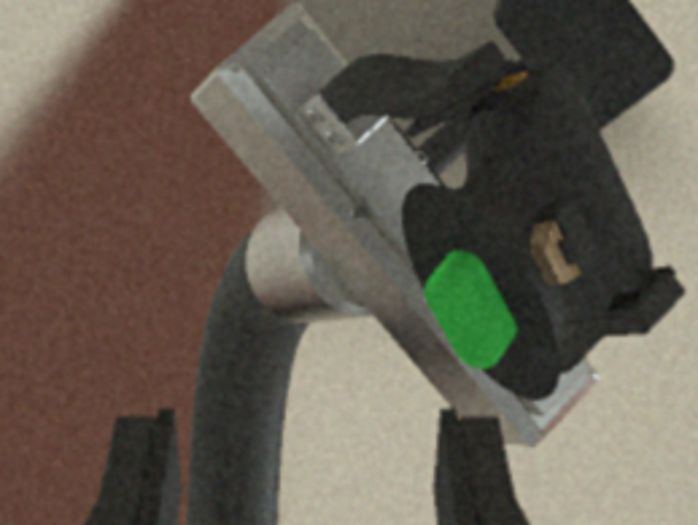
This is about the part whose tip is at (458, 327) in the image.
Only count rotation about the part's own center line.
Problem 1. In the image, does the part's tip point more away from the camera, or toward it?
toward
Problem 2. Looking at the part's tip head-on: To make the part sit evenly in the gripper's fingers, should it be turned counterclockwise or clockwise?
counterclockwise
